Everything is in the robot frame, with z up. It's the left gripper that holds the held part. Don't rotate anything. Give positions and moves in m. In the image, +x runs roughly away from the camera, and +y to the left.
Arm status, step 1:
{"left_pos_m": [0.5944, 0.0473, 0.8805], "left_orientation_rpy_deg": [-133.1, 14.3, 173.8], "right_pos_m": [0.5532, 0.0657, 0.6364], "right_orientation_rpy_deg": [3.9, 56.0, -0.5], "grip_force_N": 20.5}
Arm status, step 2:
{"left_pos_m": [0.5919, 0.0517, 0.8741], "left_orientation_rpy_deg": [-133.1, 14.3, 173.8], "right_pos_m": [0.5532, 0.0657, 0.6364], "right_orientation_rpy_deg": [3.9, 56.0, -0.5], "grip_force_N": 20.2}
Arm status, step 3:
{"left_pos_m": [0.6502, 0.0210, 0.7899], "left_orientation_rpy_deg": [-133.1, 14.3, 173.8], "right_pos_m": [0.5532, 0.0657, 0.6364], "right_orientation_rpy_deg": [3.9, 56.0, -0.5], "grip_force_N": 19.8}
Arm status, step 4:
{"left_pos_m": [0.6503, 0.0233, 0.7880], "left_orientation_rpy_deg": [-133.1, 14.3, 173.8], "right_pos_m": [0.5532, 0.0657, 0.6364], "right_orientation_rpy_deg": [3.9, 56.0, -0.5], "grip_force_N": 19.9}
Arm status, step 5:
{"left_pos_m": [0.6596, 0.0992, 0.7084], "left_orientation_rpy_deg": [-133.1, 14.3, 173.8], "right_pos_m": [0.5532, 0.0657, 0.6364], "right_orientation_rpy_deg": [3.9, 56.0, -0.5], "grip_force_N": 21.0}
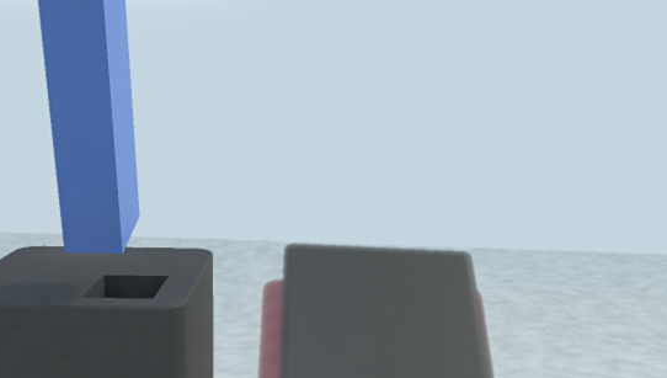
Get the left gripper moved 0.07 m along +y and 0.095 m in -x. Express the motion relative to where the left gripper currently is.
[-0.0950, 0.0700, 0.0000]
